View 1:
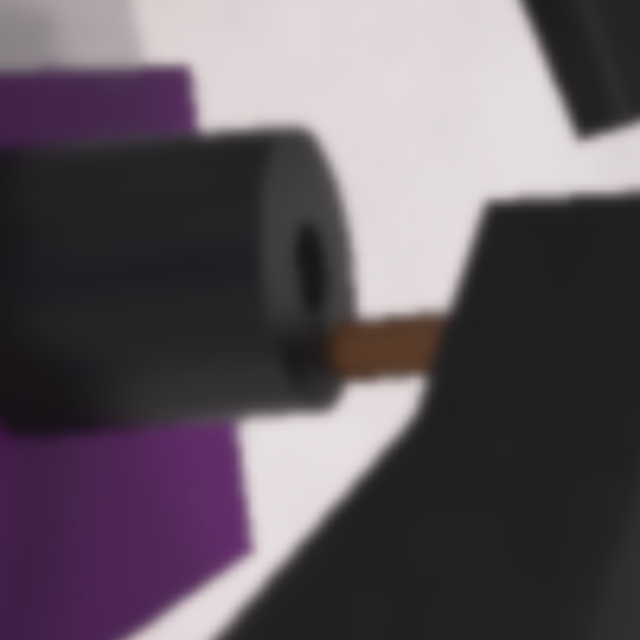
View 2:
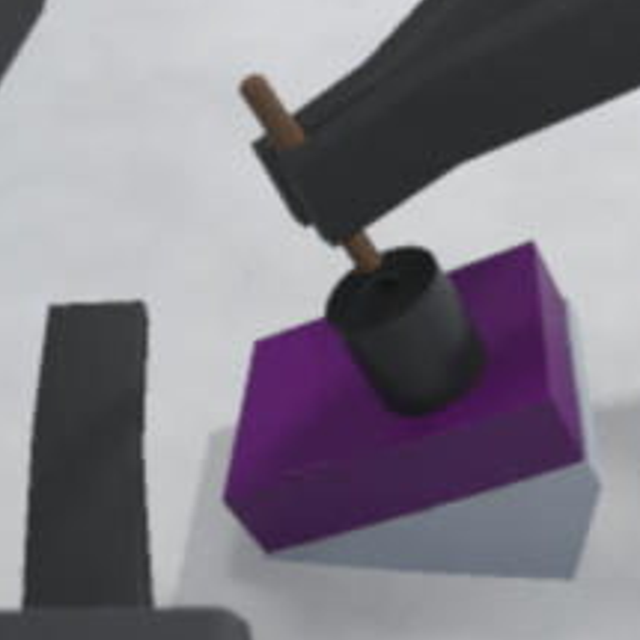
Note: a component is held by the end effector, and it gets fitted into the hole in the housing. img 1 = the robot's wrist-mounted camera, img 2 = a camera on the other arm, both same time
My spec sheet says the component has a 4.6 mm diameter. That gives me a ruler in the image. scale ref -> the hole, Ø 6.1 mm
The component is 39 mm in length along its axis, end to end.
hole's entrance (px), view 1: (312, 269)
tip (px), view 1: (333, 353)
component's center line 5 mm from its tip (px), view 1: (406, 346)
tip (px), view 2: (371, 266)
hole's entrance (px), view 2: (380, 287)
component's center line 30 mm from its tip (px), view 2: (278, 124)
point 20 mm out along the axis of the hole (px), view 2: (320, 190)
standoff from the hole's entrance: 0.2 mm
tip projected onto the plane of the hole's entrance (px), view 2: (372, 267)
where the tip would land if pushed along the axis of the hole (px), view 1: (330, 353)
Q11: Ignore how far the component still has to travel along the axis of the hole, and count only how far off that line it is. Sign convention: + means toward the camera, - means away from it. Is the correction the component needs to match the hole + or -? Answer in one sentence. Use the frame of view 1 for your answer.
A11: The correction is +.
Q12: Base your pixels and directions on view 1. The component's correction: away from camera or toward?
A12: Toward the camera.
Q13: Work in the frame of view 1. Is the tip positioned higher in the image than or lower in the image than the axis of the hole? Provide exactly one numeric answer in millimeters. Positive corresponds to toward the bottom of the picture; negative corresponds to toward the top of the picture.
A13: 5.9
